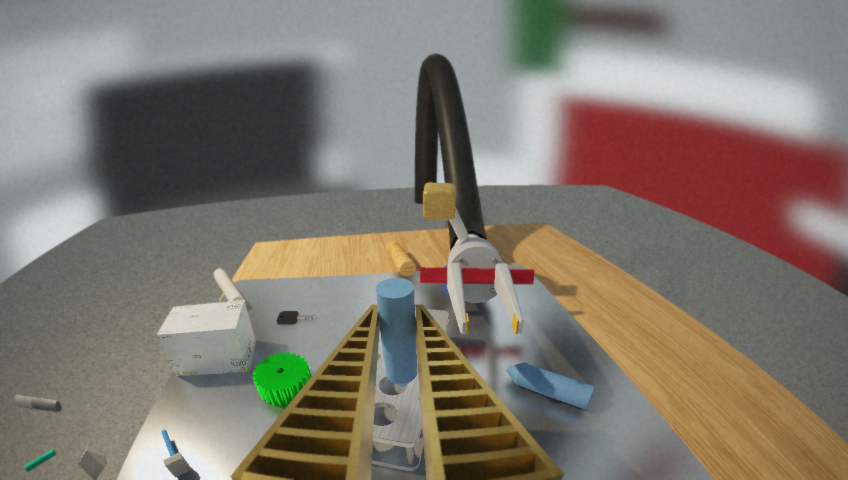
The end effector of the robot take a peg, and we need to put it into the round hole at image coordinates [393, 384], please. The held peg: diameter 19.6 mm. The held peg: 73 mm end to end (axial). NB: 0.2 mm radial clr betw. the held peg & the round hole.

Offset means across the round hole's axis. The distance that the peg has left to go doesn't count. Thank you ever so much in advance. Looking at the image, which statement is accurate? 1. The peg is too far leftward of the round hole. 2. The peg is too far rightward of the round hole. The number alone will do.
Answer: 2

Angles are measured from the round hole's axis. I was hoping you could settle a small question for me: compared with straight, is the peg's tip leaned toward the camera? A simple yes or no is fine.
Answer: No

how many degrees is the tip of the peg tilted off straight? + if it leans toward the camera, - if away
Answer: -3.2°

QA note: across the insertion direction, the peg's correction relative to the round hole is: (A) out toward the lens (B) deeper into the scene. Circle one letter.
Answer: B

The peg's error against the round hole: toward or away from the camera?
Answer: Toward
